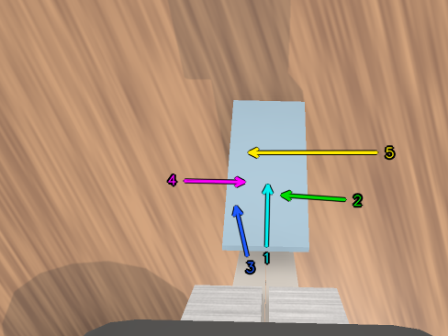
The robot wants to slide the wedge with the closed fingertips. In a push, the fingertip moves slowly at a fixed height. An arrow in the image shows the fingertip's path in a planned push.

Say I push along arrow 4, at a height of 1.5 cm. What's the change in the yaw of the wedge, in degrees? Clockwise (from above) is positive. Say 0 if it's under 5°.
0
